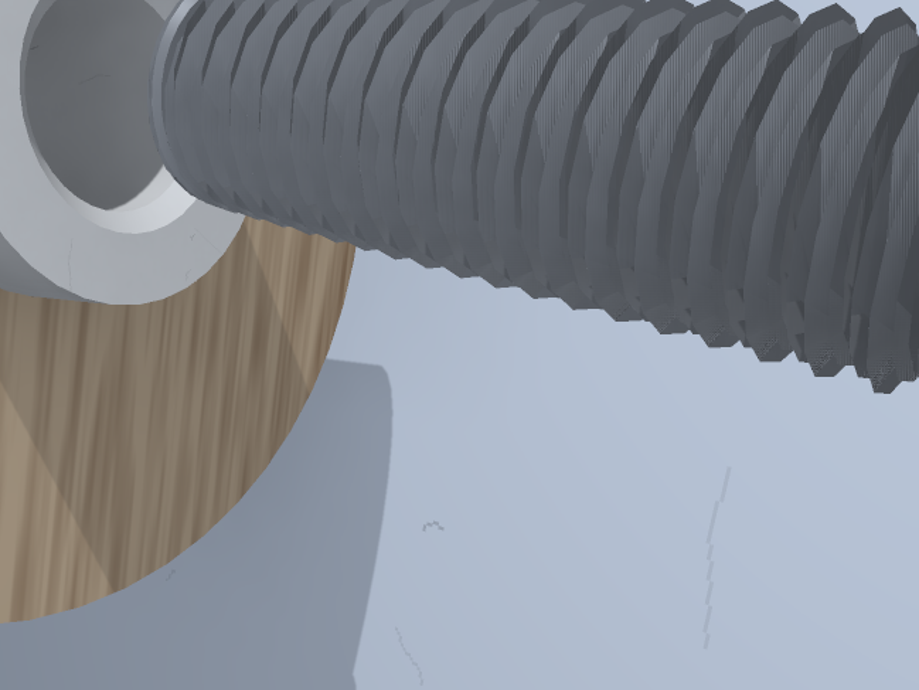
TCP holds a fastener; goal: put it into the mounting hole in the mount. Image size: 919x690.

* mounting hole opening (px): (130, 99)
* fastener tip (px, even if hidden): (234, 92)
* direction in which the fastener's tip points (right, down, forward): [-0.73, -0.31, 0.61]

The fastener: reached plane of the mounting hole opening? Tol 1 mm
no
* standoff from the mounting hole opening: 13 mm
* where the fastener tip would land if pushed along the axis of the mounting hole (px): (130, 99)

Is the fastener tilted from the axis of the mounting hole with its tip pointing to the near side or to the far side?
far side

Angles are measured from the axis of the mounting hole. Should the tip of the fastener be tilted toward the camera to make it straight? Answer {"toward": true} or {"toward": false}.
{"toward": true}

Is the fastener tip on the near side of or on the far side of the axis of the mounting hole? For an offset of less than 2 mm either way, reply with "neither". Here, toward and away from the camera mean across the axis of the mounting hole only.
neither

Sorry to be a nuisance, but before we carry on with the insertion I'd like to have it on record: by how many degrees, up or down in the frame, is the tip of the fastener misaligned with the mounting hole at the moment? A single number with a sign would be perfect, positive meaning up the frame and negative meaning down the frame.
+9°

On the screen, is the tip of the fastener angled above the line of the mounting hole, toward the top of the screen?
Yes
